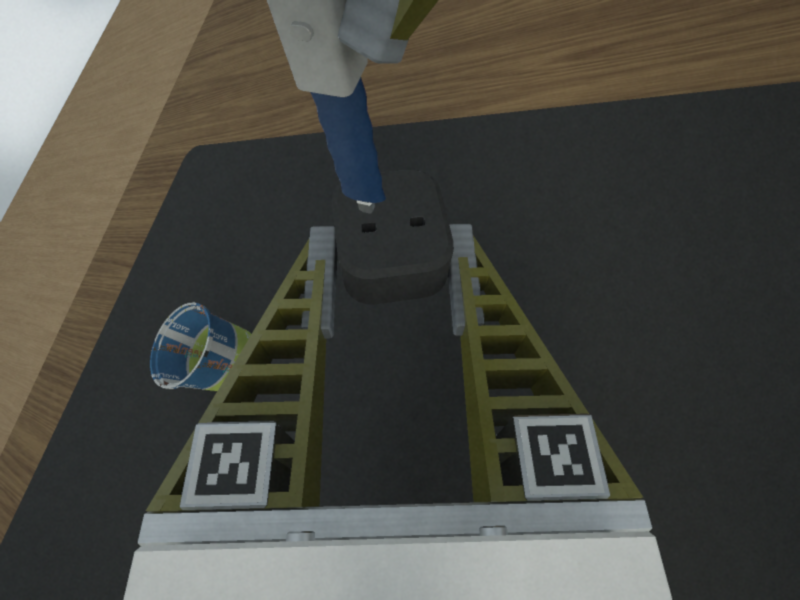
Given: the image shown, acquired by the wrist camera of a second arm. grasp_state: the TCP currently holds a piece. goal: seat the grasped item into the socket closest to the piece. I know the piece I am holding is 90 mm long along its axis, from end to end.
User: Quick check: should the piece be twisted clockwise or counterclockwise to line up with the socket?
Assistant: counterclockwise
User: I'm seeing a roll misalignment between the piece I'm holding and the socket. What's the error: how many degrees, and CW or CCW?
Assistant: 27° CW
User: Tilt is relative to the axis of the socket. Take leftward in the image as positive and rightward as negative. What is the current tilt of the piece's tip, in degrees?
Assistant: -6°
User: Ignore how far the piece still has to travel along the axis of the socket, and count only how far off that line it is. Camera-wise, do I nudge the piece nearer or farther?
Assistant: farther
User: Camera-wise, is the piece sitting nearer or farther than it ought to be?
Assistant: nearer
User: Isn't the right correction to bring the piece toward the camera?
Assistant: No
